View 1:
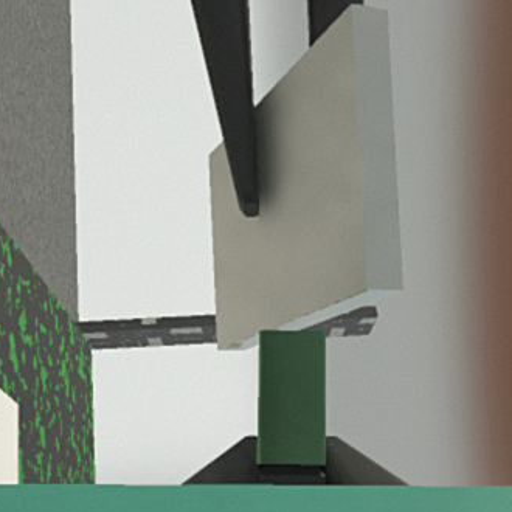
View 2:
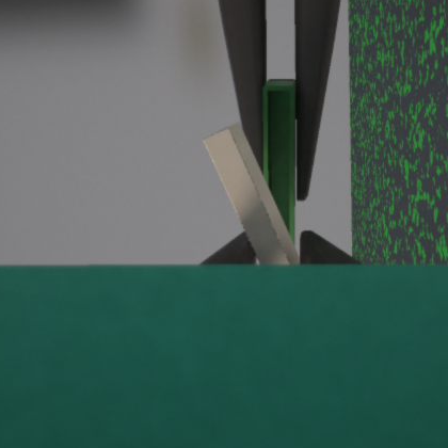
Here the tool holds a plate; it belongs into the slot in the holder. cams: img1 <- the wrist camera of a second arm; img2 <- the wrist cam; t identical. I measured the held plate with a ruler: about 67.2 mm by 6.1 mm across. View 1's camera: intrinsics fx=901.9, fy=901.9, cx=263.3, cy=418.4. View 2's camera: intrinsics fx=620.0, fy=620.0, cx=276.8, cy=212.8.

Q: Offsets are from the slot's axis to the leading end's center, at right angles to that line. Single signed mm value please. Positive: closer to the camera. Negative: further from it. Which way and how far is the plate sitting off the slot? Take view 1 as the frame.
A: -5.6
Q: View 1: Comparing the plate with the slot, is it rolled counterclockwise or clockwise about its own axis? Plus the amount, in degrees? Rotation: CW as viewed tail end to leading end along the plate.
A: 24° counterclockwise
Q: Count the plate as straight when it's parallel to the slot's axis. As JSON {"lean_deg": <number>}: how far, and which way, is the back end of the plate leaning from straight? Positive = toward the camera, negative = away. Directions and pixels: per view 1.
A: {"lean_deg": 7}
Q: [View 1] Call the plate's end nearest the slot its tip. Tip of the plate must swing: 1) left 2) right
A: 1
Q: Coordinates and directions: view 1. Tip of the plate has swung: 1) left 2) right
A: 2
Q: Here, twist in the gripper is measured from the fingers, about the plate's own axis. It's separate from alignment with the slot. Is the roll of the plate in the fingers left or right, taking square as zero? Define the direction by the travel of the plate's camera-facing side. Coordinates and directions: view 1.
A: right
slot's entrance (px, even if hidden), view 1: x=293, y=383
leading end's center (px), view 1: x=293, y=326
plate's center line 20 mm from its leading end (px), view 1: x=287, y=217
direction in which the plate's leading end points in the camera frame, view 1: [0.05, 1.00, -0.04]
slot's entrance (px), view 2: x=278, y=204
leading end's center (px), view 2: x=277, y=234
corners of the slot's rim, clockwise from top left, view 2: x=267, y=90, x=290, y=90, x=289, y=307, x=268, y=307
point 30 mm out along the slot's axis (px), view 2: x=273, y=237
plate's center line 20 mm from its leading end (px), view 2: x=278, y=251
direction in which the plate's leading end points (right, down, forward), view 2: [-0.01, -0.17, 0.98]
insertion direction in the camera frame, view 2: [0.05, -0.29, 0.95]
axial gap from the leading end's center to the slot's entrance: 11.7 mm
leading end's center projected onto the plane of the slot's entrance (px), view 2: x=279, y=222
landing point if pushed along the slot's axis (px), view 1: x=292, y=390
